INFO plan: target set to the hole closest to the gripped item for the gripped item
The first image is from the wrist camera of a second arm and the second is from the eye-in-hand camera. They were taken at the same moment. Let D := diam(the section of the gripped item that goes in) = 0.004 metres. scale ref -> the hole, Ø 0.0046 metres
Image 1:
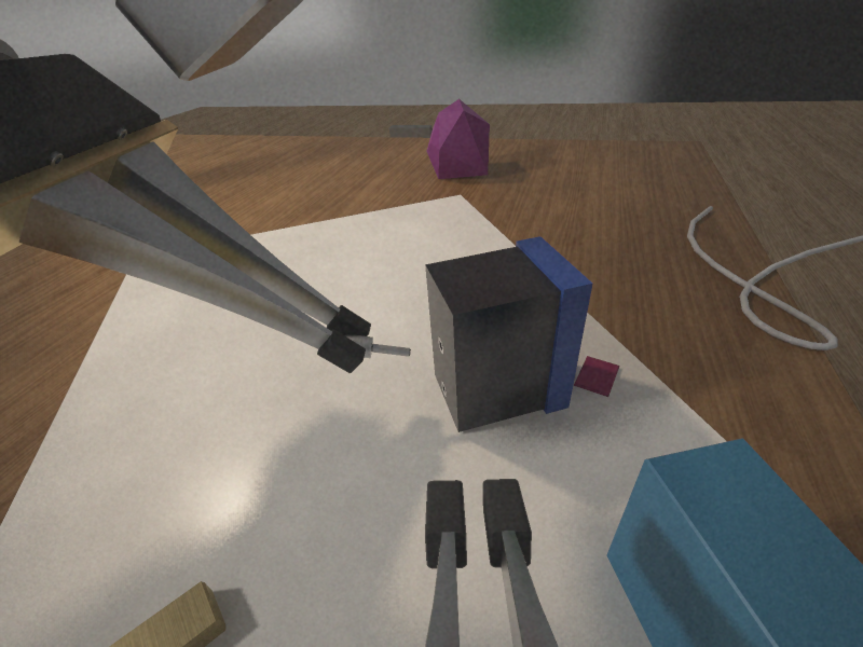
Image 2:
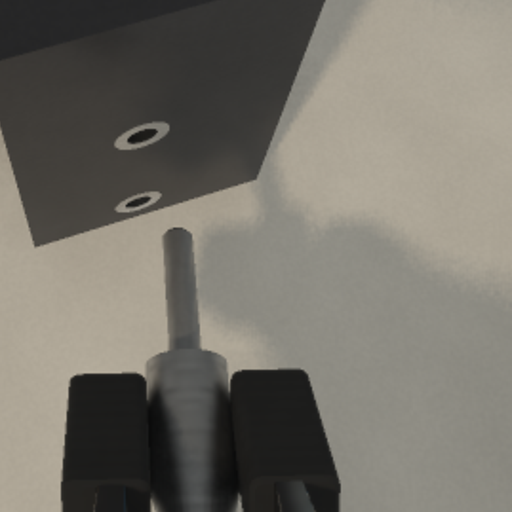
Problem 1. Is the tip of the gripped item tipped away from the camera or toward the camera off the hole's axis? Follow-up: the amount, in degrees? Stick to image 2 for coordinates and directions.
15° away

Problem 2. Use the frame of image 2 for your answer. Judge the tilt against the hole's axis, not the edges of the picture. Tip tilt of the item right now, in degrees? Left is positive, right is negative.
-14°

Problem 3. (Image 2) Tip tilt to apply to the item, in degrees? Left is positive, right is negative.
+14°
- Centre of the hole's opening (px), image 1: (440, 345)
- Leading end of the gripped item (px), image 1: (410, 352)
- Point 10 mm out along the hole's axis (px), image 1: (420, 350)
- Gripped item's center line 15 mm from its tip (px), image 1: (378, 348)
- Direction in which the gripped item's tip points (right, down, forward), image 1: [0.99, 0.12, 0.07]
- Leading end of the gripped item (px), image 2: (177, 232)
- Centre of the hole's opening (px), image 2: (142, 136)
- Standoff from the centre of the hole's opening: 14.8 mm
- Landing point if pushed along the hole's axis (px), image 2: (142, 135)
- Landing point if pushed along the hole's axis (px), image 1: (440, 345)
